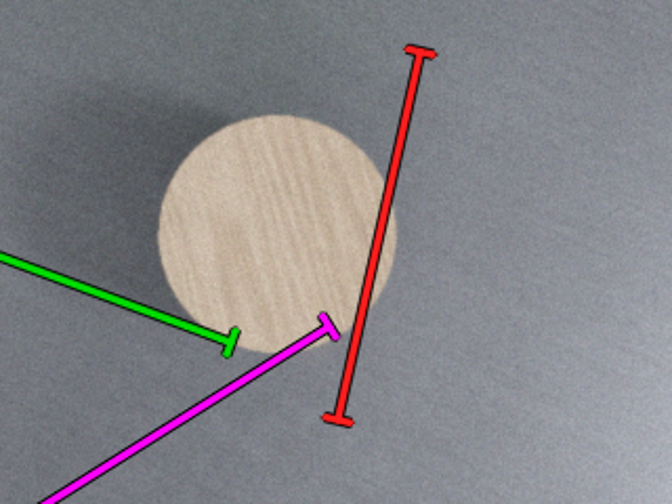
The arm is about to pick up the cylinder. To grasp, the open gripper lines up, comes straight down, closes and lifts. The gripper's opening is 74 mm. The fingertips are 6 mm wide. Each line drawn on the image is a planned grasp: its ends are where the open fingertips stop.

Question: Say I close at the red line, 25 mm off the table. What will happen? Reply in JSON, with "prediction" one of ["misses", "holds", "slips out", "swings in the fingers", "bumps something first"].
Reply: {"prediction": "slips out"}
